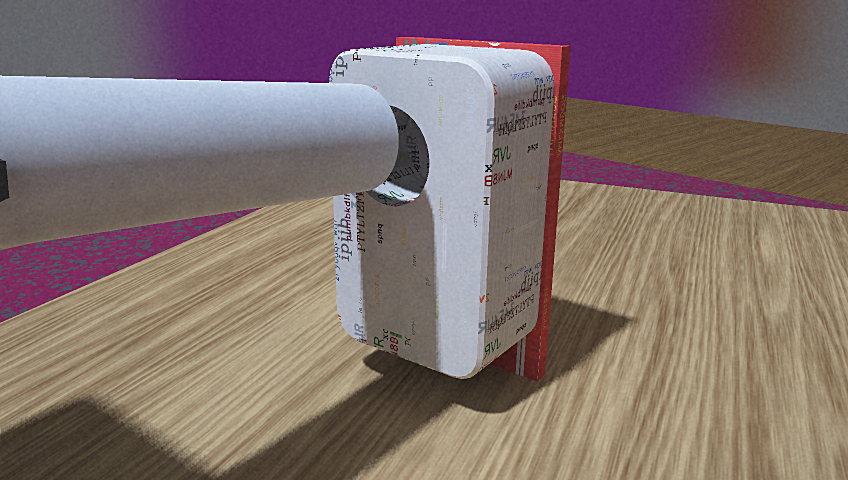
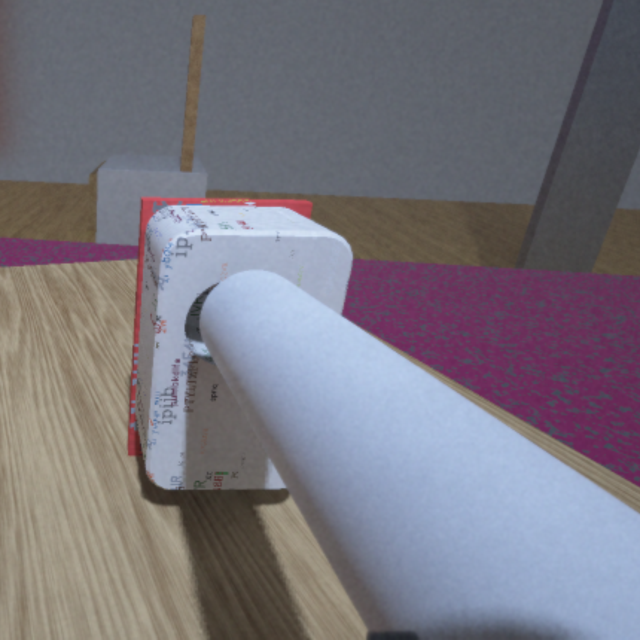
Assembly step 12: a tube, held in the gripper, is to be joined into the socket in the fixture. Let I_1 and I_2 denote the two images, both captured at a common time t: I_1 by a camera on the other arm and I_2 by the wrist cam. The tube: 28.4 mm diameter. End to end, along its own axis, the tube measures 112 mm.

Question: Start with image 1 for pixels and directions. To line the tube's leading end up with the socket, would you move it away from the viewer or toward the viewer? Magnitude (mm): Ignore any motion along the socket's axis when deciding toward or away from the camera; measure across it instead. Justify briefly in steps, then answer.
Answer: Image 1: tip at (357, 138), socket at (387, 156)
Image 2: tip at (251, 320), socket at (232, 324)
Let g be the gap along the axis, d the offset away from image 1's camera, and s the offset downward in image 1
s ≈ -6.7 mm
In image 1 it looks 6.4 mm out along the axis: 0.65 g + 0.76 d + 0.02 s = 6.4
In image 2 it looks 4.7 mm across the axis (right is positive): -0.95 d - 0.33 s = 4.7
Solving: g = 13.1 mm, d = -2.6 mm
Answer: Away, 2.6 mm

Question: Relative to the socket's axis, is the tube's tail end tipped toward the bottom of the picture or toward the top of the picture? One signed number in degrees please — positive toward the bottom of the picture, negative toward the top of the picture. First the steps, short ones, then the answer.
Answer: Tip at (357, 138)
50 mm back along its center line: (193, 149)
If it were straight, that would be at (200, 174)
The difference has a component of 25.8 px toward the top of the picture
At about 4.85 px/mm, that's 25.8 / 4.85 = 5.3 mm
Its tail end leans asin(5.3 / 50) = 6° that way, so its tip points toward the bottom of the picture
Answer: -6
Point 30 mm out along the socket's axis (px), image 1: (312, 176)
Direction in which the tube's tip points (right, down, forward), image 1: [0.61, -0.16, 0.78]
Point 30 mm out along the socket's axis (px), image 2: (268, 376)
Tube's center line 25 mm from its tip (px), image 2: (285, 357)
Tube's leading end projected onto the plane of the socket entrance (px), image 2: (237, 302)
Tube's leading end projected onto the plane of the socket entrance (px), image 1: (388, 131)
